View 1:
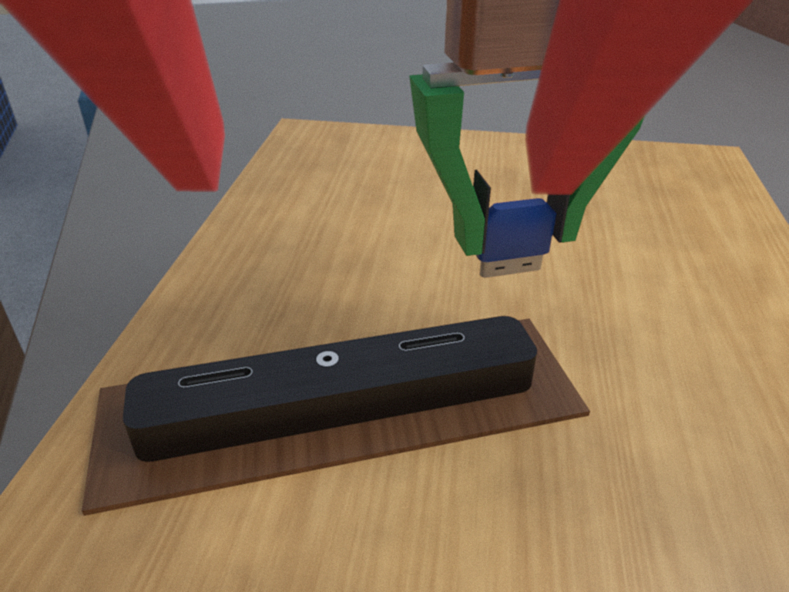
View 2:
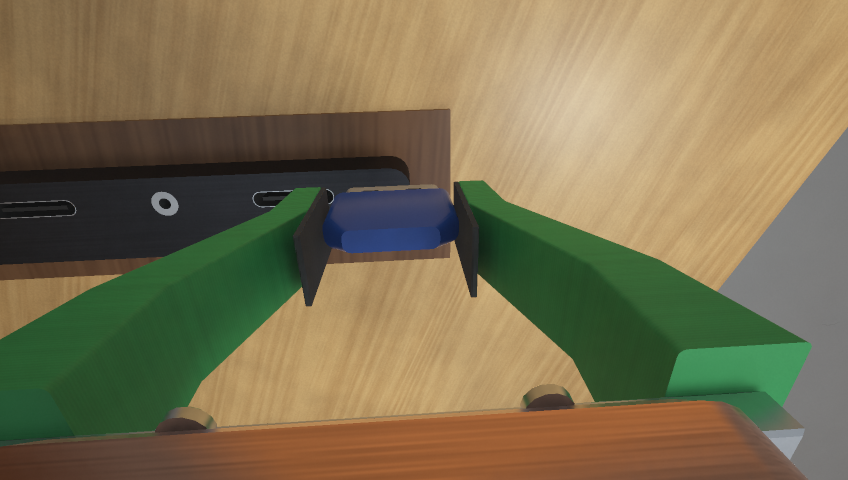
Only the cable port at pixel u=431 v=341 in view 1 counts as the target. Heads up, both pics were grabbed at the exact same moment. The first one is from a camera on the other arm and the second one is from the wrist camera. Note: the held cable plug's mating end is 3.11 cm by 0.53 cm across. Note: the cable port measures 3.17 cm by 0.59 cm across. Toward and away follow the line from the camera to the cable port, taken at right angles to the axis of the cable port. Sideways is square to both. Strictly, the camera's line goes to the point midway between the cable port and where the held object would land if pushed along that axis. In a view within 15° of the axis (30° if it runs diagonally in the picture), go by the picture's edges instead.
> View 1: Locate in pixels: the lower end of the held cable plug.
(510, 271)
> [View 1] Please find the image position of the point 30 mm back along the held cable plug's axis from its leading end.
(517, 216)
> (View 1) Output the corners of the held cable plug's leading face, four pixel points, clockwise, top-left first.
(478, 272), (537, 264), (542, 270), (482, 278)
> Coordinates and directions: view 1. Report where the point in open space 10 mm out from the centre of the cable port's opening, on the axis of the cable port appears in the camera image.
(432, 325)
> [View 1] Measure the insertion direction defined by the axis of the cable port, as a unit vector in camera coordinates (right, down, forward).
[-0.01, 0.80, 0.60]
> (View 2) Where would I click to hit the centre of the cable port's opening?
(293, 198)
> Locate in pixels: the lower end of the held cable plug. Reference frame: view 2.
(392, 193)
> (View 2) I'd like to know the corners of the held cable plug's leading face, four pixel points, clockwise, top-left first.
(345, 187), (438, 183), (438, 198), (347, 203)
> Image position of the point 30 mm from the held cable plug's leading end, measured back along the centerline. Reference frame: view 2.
(391, 229)
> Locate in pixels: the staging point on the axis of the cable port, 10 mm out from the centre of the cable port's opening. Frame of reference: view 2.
(287, 206)
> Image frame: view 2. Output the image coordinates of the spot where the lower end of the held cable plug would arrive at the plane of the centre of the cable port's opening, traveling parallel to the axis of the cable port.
(393, 171)
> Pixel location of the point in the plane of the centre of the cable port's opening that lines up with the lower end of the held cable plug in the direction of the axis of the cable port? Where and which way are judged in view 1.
(504, 316)
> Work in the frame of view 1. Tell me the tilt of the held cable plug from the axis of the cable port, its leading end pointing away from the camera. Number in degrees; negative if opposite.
-0.1
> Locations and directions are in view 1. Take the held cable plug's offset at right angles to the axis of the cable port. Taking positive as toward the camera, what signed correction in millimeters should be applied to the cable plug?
+24 mm
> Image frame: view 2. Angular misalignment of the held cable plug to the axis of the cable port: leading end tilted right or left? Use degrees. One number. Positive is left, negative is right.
0.3
